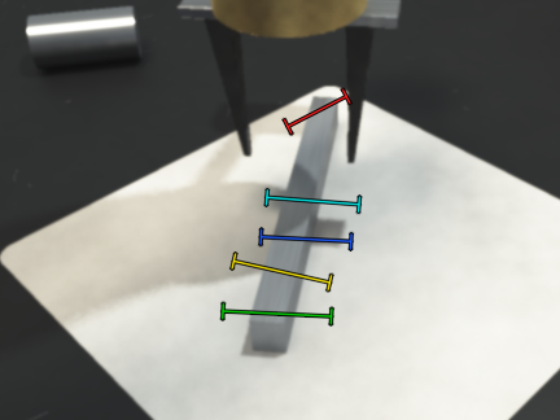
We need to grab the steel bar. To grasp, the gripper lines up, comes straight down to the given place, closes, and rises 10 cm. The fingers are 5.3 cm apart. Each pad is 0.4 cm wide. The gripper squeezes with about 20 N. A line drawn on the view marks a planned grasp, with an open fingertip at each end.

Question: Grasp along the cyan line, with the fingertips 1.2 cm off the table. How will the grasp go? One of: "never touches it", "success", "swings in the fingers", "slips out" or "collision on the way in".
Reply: success
